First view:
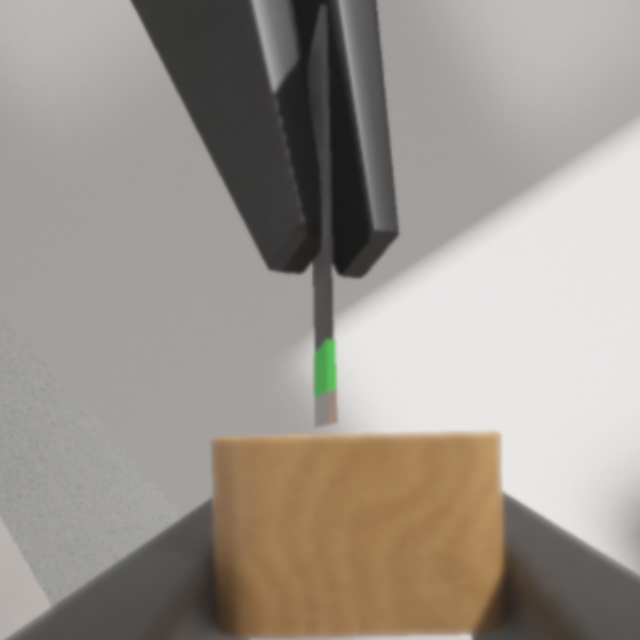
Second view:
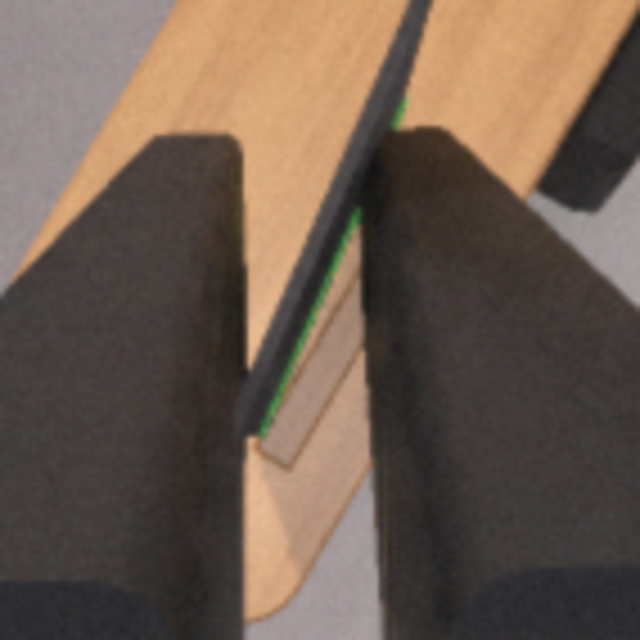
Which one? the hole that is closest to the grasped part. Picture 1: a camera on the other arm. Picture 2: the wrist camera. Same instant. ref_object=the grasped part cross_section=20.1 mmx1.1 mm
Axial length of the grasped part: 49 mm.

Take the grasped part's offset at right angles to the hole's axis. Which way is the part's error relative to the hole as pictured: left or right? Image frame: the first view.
Right
